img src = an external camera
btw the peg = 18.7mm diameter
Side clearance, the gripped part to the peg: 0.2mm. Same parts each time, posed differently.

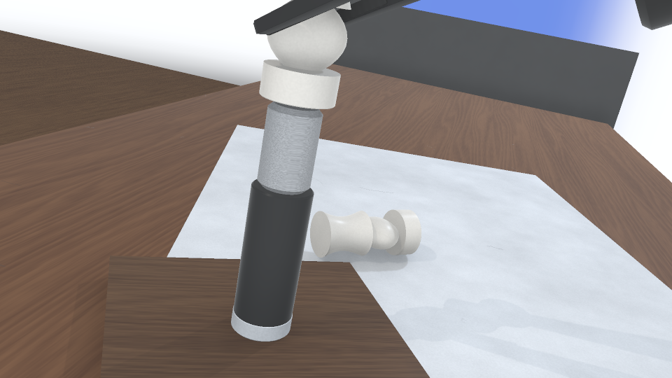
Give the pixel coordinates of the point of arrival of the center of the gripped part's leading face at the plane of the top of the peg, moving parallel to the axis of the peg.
(296, 105)

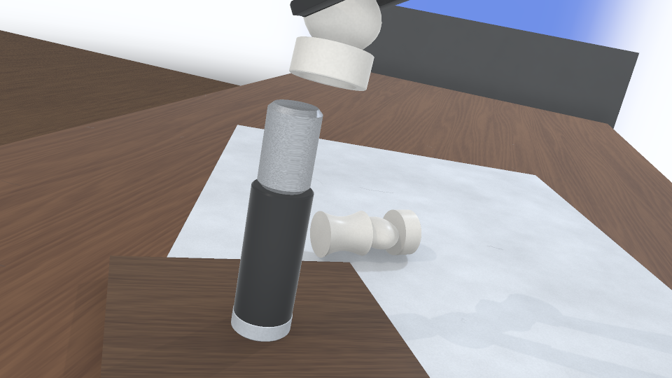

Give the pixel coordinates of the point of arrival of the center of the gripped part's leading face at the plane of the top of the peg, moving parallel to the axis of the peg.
(321, 112)

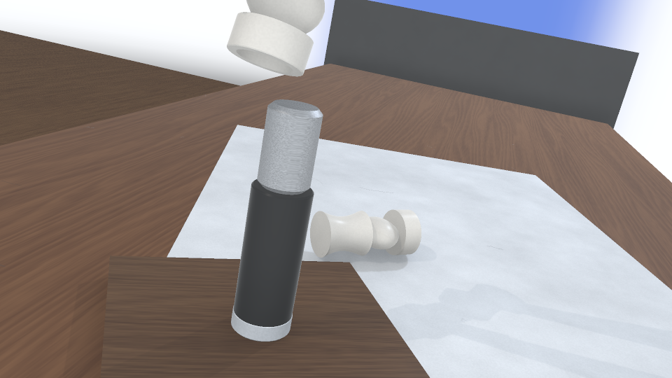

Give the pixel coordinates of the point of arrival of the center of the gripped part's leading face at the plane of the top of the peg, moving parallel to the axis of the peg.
(259, 101)

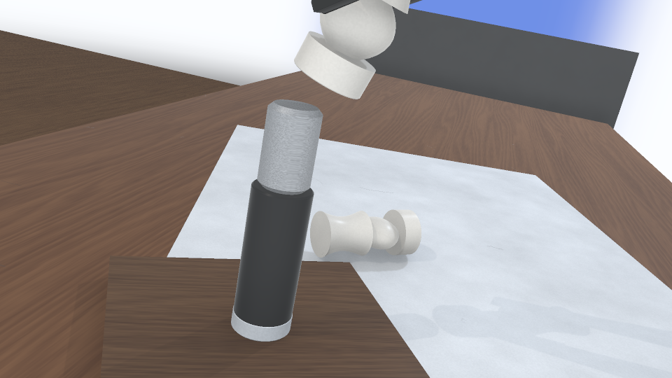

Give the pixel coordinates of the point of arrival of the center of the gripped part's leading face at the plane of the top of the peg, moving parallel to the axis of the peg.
(322, 107)

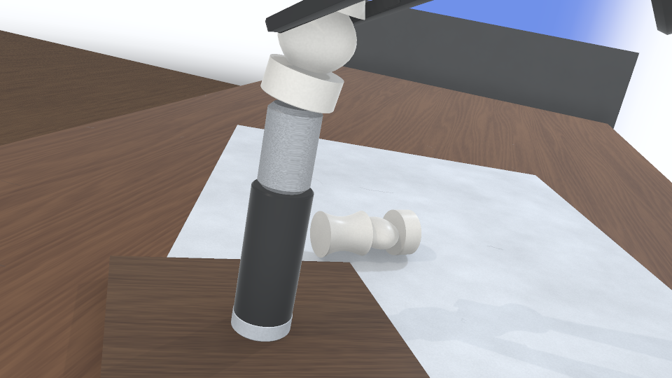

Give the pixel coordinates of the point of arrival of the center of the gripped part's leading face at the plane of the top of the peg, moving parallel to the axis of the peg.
(296, 105)

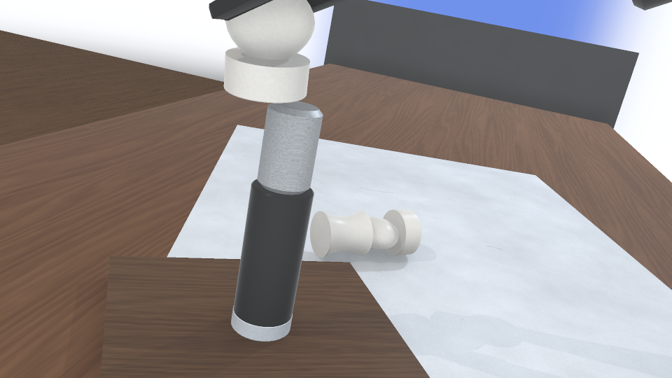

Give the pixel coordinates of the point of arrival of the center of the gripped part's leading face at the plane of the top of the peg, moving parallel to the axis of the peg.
(263, 107)

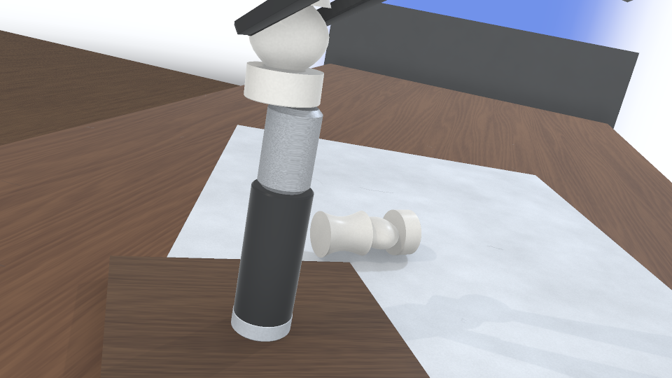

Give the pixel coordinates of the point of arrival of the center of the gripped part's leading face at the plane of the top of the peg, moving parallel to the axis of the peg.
(281, 101)

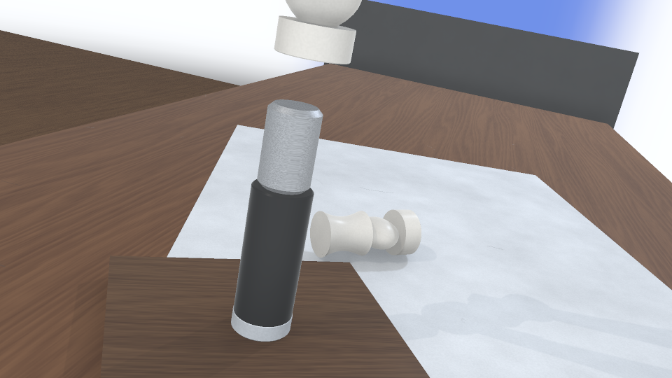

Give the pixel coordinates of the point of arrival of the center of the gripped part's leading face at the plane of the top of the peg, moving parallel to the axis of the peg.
(304, 104)
